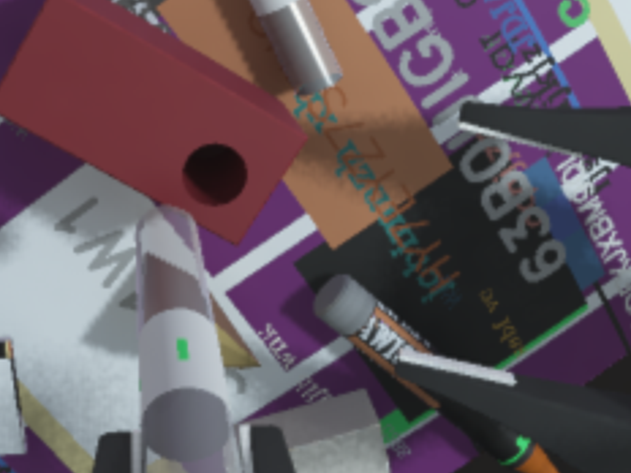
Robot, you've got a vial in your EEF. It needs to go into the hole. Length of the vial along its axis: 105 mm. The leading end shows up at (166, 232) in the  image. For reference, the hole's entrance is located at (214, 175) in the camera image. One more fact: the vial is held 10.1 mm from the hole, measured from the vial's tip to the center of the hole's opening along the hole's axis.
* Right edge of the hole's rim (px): (247, 170)
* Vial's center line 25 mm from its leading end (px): (171, 278)
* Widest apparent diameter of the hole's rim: 65 px
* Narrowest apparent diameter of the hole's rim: 62 px
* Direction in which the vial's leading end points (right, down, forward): [-0.08, -0.45, 0.89]
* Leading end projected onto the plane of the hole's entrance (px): (165, 219)
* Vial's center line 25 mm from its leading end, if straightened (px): (167, 271)
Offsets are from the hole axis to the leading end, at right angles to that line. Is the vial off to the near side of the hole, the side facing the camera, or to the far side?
far
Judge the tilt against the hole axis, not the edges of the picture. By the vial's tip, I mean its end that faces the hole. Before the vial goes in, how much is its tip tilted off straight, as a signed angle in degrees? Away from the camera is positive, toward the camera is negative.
-4°
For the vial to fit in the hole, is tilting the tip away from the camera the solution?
Yes
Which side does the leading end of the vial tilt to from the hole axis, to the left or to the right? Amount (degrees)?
Left, 1 deg
